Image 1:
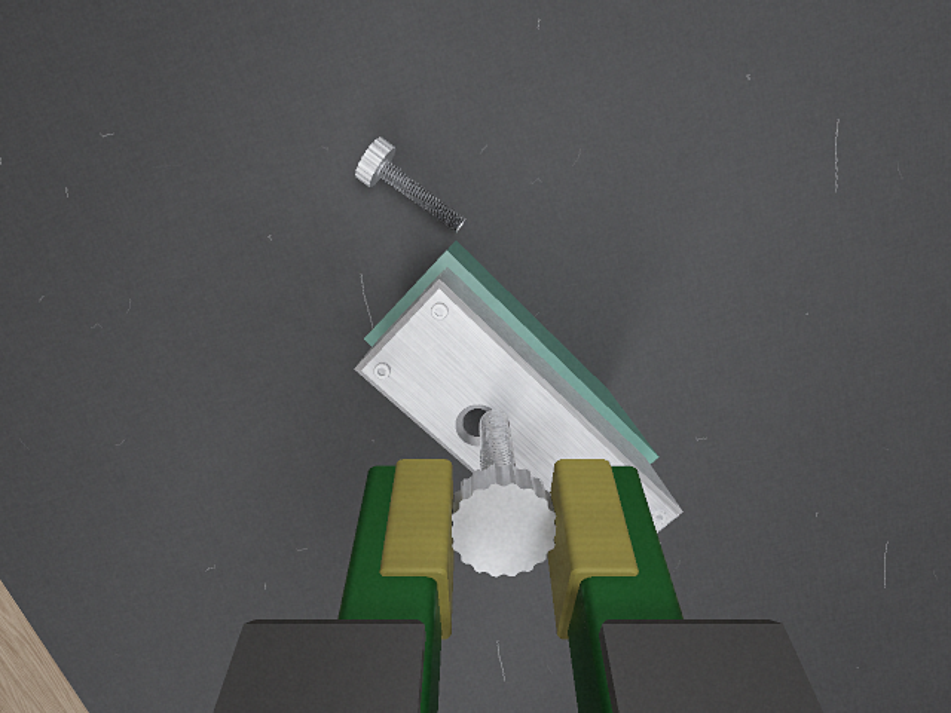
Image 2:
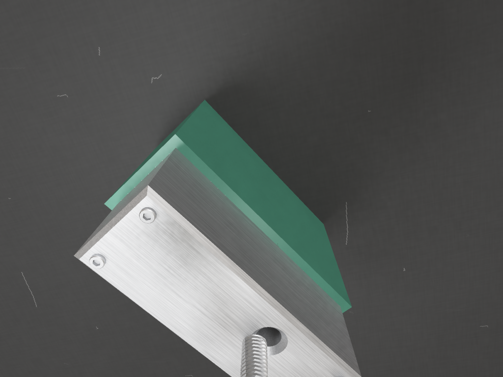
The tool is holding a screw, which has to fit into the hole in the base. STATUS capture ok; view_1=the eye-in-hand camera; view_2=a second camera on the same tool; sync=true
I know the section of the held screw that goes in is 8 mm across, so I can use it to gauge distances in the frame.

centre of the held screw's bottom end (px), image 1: x=494, y=423
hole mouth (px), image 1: x=477, y=425
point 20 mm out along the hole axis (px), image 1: x=477, y=460
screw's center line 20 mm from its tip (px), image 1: x=497, y=459
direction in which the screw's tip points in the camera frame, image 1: [0.00, -0.28, 0.96]
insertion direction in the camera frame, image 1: [0.00, -0.27, 0.96]
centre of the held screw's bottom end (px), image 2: x=254, y=343
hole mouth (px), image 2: x=268, y=341
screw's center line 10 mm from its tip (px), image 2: x=254, y=370
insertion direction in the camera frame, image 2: [0.02, -0.39, 0.92]
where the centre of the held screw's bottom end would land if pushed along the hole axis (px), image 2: x=254, y=342
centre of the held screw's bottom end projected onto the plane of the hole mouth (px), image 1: x=494, y=422

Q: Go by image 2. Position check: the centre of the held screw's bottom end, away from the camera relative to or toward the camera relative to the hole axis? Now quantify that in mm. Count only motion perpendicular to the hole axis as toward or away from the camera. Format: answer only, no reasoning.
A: 0 mm

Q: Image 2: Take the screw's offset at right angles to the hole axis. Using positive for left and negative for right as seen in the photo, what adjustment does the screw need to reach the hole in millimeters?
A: -4 mm

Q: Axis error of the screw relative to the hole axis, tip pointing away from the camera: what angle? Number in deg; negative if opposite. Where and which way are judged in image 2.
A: 1
